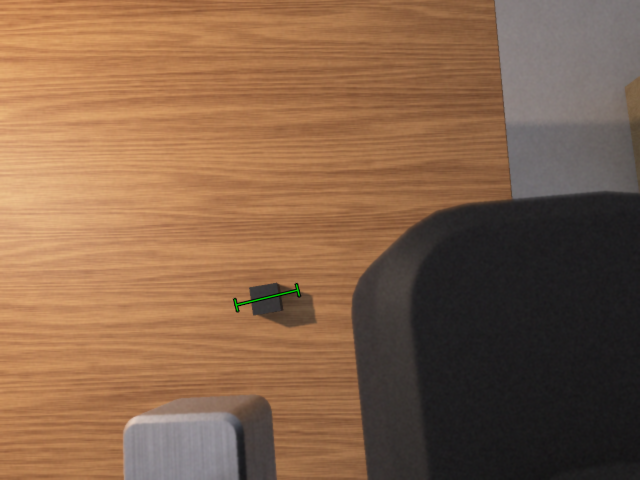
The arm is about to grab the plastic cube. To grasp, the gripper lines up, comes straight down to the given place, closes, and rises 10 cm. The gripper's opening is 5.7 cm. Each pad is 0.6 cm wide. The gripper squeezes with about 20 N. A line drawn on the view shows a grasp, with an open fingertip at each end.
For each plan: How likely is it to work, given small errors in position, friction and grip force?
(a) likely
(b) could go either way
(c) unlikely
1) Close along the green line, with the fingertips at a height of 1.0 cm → a
